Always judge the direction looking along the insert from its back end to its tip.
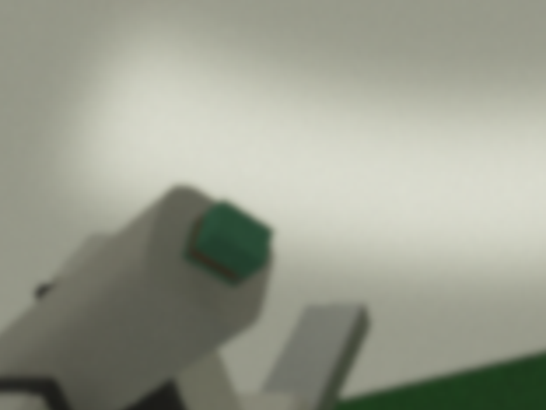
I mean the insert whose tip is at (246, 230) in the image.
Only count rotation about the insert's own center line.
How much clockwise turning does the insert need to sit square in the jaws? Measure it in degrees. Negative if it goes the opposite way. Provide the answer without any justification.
-17
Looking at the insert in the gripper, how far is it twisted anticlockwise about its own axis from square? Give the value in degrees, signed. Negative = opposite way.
-17
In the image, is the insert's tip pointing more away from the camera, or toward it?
toward
